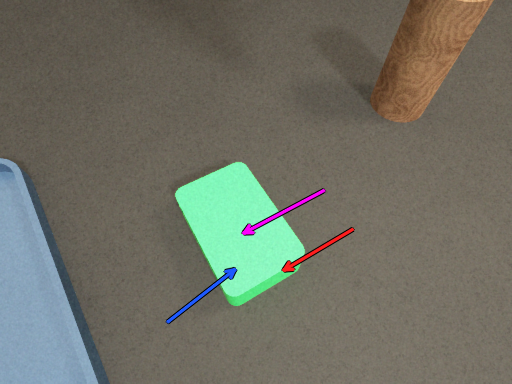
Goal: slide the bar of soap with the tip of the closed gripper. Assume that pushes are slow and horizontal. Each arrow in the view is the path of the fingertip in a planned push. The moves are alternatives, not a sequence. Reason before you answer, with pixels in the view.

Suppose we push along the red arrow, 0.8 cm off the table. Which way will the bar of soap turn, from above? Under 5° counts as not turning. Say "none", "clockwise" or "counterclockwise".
Center of mass: (237, 228)
Path: (352, 229) to (284, 269)
Looking along the push, its line passes 3.6 cm left of the center of mass.
Pushing on the left turns it clockwise.
Answer: clockwise

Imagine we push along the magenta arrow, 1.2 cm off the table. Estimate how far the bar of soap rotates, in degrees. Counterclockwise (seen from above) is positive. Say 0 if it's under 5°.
Center of mass: (237, 228)
Path: (323, 190) to (244, 232)
Looking along the push, its line passes 0.5 cm left of the center of mass.
Pushing on the left turns it clockwise.
Answer: -22
